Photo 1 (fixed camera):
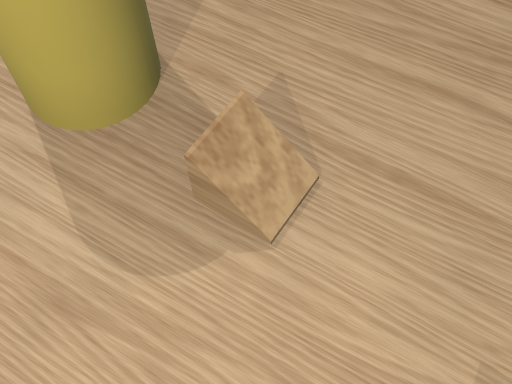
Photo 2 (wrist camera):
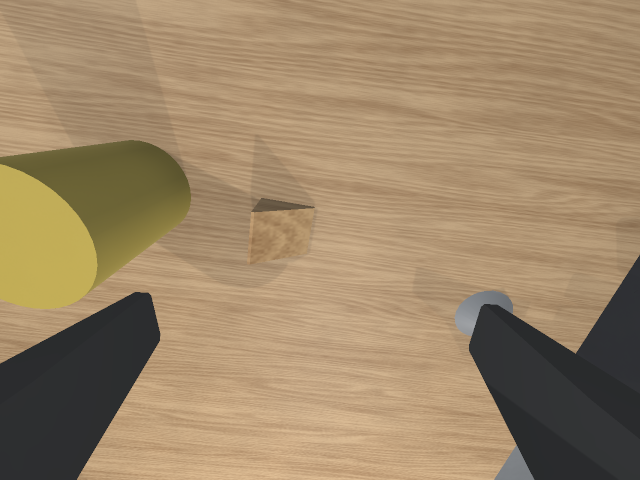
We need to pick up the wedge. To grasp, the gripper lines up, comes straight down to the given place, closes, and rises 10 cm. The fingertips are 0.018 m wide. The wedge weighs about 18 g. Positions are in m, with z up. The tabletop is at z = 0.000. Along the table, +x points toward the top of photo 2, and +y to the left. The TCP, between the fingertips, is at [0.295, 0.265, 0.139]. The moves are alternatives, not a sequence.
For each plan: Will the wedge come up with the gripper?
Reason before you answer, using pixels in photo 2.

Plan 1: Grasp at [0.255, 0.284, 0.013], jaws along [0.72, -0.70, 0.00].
Open fingertips: [254, 291] and [338, 211]
Their height above the table: 0.013 m
Way in: clear.
The fingers overlap it by 0.008 m from their tips.
They meet a corner or a slope.
That's too steep for friction to hold.
Answer: No.

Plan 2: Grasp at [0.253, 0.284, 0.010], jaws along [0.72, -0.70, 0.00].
Open fingertips: [256, 291] and [338, 212]
Their height above the table: 0.010 m
Way in: clear.
The fingers overlap it by 0.009 m from their tips.
They meet a corner or a slope.
That's too steep for friction to hold.
Answer: No.
